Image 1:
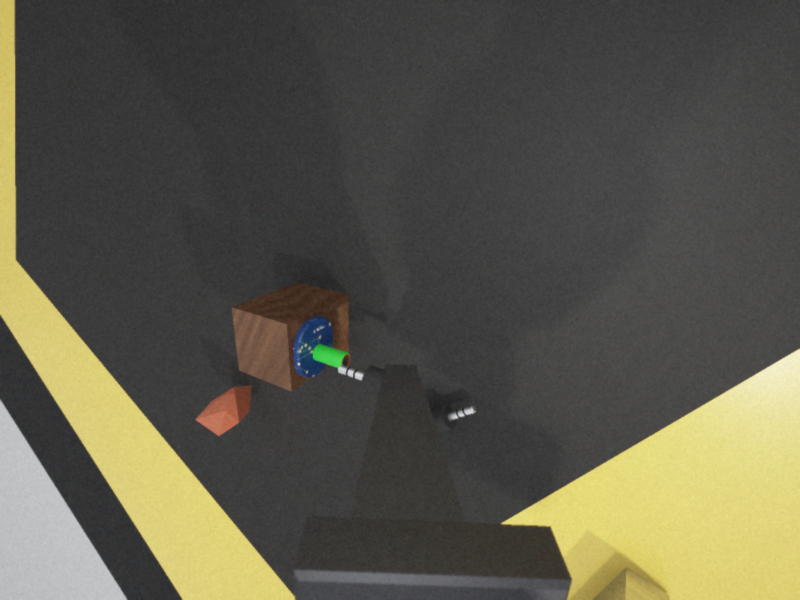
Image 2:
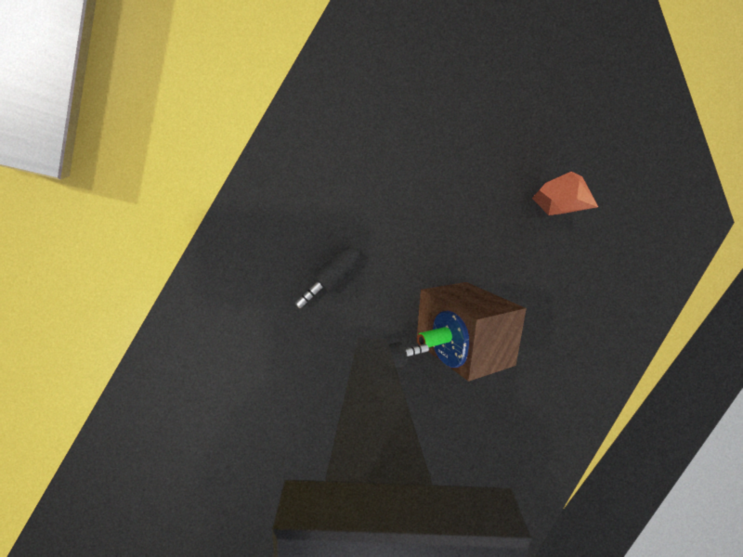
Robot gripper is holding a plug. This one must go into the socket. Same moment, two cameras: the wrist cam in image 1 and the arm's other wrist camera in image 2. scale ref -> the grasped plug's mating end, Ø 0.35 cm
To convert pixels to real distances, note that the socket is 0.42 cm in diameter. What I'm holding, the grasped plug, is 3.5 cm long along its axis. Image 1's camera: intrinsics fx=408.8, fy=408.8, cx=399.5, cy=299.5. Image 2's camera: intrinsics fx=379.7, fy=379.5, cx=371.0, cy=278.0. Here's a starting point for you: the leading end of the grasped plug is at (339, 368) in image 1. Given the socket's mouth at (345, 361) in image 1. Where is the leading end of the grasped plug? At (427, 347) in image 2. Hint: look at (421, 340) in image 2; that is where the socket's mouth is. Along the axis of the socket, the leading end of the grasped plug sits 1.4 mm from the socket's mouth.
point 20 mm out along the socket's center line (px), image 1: (386, 374)
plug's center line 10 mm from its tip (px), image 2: (408, 352)
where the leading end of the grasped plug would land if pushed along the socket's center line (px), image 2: (429, 346)
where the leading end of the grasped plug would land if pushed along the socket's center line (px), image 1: (337, 367)
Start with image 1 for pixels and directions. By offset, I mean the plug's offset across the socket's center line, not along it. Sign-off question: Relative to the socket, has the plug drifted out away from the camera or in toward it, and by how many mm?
In toward the camera, 5.0 mm
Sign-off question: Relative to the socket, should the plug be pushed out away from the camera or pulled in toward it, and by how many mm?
Out away from the camera, 5.0 mm
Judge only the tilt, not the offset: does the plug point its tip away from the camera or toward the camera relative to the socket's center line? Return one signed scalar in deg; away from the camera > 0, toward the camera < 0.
-1
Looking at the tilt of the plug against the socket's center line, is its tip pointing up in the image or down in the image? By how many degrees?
0 degrees
